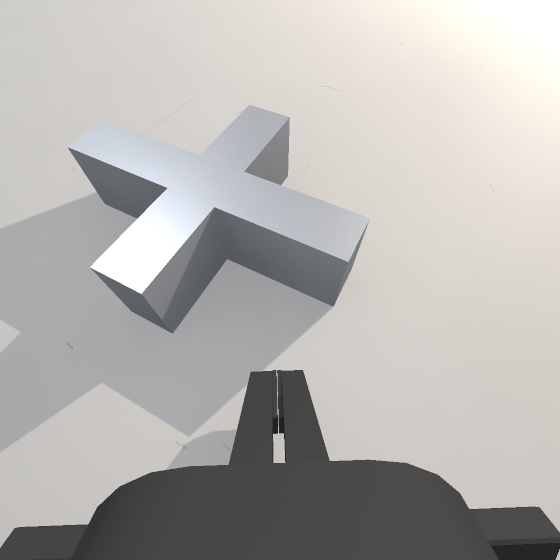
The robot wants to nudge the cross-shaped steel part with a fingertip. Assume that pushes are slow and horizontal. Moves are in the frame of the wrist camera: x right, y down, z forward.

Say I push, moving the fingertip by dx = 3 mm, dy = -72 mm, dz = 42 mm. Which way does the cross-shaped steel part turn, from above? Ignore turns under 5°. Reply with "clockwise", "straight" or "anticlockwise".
anticlockwise

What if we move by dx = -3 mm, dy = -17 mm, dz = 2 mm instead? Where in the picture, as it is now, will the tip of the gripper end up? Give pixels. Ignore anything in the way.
[268, 326]

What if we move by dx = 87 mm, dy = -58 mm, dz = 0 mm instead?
[534, 205]
